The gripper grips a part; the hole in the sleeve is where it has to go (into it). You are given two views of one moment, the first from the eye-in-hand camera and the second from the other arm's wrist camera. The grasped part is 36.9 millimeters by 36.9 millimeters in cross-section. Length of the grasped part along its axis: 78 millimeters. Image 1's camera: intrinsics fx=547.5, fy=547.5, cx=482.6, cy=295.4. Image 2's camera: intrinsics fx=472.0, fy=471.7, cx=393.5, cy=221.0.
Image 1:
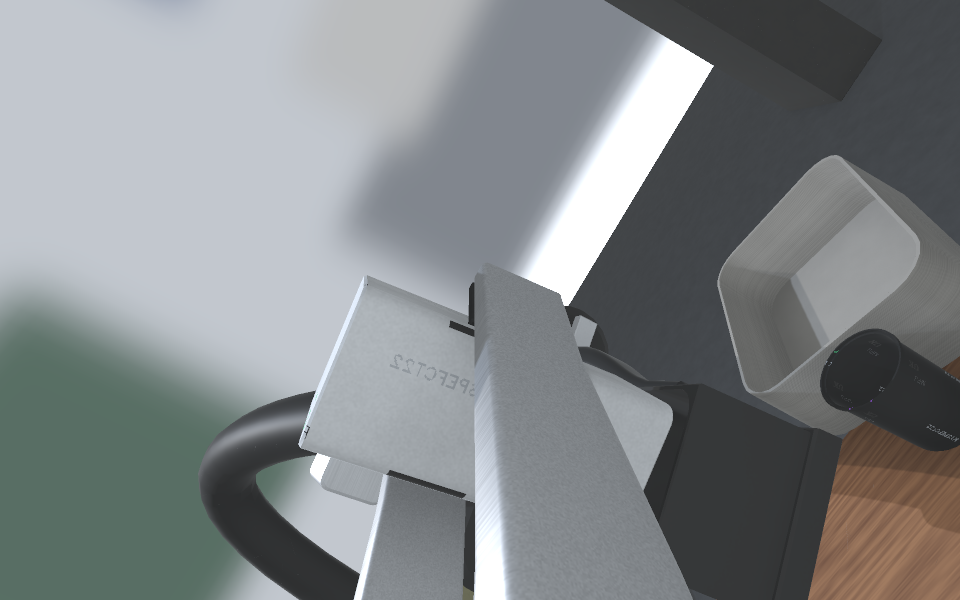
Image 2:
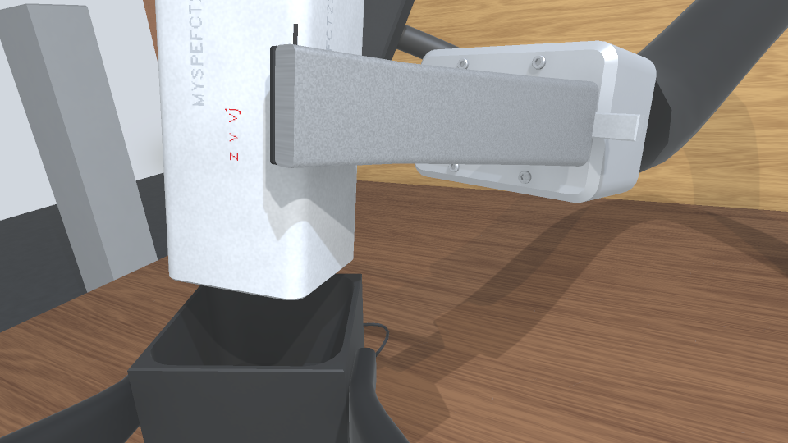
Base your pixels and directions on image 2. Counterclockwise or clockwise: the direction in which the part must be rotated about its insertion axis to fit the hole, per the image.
counterclockwise
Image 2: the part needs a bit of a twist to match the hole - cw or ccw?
ccw
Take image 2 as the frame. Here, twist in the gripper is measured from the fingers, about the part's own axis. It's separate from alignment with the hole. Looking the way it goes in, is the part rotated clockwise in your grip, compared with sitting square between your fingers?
No
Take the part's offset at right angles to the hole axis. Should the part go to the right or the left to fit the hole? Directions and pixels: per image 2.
It should go to the left.
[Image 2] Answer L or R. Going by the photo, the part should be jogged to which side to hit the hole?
L
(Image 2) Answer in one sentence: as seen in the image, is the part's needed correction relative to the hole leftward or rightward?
Its needed correction is leftward.
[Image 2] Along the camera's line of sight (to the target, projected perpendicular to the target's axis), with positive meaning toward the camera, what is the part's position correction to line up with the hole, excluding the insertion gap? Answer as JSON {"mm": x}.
{"mm": 7.6}
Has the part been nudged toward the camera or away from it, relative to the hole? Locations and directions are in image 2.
Away from it
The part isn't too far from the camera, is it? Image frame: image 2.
Yes, it is.
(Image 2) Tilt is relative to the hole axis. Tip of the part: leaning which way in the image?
Left
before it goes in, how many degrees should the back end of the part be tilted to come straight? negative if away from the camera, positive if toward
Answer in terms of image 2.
+5.6°
